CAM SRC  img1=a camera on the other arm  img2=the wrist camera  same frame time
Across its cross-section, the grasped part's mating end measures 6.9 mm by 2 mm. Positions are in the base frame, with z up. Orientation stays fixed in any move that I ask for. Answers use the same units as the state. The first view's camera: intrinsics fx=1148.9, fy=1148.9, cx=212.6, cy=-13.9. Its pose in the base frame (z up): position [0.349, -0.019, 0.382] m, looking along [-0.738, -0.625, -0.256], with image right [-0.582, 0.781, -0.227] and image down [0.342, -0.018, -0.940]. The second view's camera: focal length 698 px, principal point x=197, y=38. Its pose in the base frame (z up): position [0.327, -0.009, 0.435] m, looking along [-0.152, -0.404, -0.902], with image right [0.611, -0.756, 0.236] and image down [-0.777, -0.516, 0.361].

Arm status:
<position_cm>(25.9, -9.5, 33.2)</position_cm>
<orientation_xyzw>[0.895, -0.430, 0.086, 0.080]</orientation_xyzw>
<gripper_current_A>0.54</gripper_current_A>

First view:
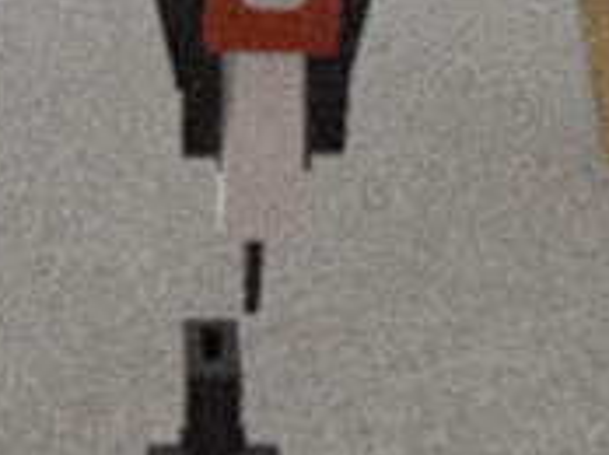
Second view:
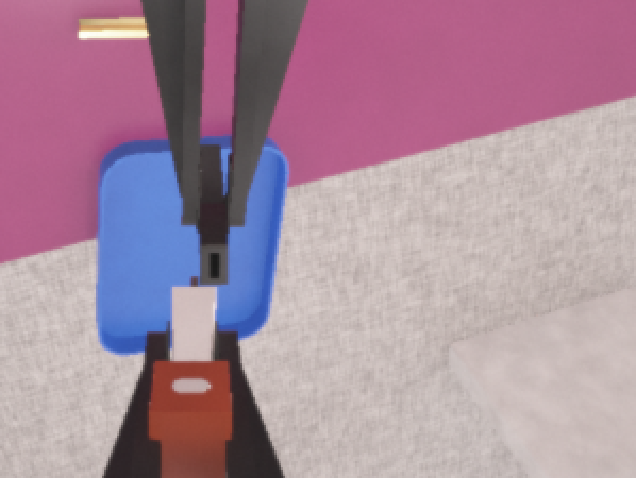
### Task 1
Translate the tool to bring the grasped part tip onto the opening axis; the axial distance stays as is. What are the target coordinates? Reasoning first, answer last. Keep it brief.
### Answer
Now at (25.9, -9.5, 33.2)
Move by (0.4, -0.2, 0.1)
x: 25.9 + 0.4 = 26.3
y: -9.5 - 0.2 = -9.7
z: 33.2 + 0.1 = 33.3
Answer: (26.3, -9.7, 33.3)
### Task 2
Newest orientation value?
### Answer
[0.895, -0.430, 0.086, 0.080]
